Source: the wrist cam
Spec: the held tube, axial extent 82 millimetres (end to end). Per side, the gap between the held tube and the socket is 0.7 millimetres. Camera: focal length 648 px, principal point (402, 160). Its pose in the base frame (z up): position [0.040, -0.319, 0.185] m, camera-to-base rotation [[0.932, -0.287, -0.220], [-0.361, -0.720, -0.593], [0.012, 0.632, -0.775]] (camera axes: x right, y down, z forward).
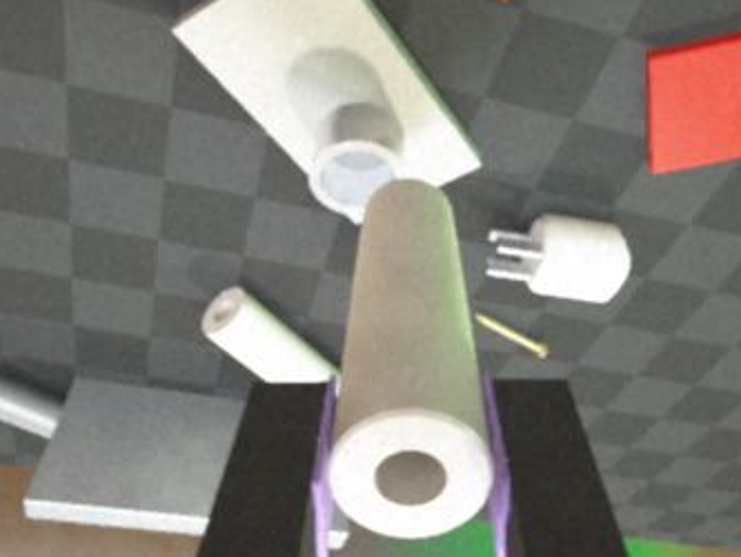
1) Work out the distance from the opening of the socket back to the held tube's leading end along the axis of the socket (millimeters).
37
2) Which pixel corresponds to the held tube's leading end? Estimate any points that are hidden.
(407, 218)
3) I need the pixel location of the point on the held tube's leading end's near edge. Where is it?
(409, 177)
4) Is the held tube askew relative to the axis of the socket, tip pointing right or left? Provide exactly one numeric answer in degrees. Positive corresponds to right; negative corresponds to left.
1.5
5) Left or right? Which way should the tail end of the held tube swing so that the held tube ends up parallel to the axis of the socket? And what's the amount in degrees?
1.5 deg right
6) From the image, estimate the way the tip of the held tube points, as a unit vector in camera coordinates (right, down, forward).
[0.00, -0.35, 0.94]
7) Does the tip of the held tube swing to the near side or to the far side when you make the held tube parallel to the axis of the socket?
Near side
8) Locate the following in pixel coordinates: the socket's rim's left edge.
(319, 178)
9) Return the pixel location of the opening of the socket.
(357, 179)
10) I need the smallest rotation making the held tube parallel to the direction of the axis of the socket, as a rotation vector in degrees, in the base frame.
[18, -6, 0]
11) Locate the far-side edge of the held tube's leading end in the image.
(405, 258)
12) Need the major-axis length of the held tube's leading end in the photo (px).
89
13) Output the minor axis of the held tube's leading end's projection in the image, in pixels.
80
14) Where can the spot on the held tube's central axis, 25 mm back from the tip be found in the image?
(408, 268)
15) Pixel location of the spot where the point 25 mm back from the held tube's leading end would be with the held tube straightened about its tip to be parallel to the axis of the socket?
(409, 296)
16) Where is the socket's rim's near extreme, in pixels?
(357, 150)
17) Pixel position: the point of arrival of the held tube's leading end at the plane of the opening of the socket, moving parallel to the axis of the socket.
(405, 131)
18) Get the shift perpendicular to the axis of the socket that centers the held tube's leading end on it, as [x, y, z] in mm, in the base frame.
[-20.9, -12.1, 0.0]
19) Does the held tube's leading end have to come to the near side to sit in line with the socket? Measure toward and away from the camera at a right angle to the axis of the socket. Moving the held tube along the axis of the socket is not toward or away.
No
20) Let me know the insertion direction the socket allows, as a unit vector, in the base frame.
[0.00, 0.00, -1.00]
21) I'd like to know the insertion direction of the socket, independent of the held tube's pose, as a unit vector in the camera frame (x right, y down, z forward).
[-0.01, -0.63, 0.77]
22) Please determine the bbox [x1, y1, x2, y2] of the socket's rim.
[319, 150, 395, 207]
